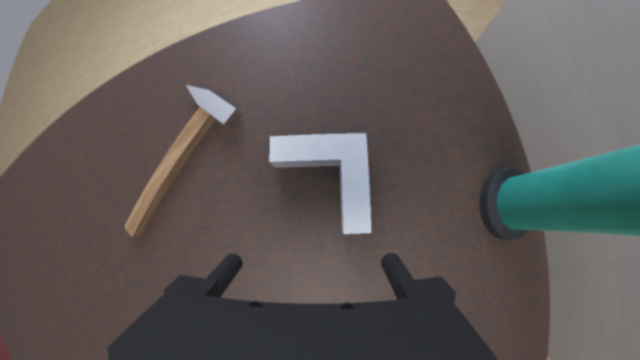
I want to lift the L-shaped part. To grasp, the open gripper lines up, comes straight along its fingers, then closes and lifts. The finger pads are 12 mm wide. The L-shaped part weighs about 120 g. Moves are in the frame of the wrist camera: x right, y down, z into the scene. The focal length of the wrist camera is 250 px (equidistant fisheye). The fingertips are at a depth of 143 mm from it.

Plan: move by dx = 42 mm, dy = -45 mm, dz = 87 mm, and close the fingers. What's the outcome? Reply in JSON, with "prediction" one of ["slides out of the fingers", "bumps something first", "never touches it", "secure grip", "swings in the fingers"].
{"prediction": "never touches it"}

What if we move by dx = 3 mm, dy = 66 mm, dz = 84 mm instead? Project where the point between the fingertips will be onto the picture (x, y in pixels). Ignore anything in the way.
(316, 298)

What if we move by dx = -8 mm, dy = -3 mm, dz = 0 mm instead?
(297, 259)
